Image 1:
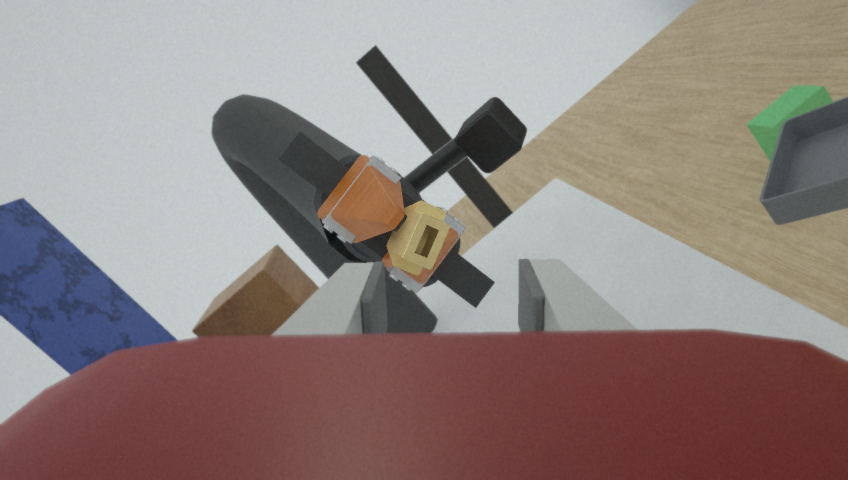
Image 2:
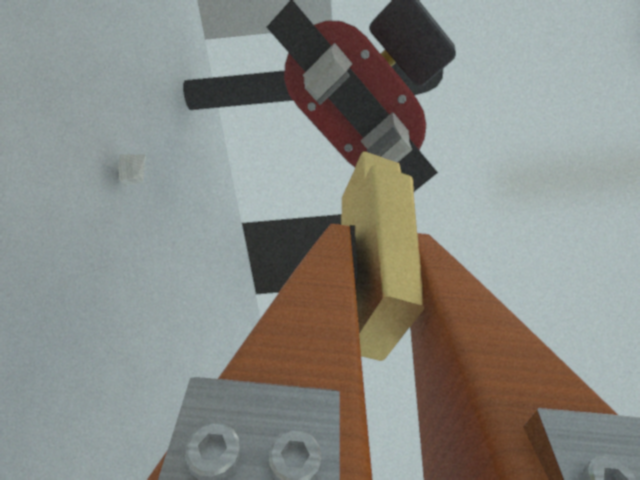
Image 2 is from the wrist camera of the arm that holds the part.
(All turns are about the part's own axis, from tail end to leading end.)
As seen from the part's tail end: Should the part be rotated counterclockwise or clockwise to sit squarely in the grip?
Counterclockwise

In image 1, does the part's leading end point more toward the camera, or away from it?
Toward

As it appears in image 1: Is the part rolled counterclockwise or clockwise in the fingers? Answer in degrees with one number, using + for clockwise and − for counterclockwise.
-13

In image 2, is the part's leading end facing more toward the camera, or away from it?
Away
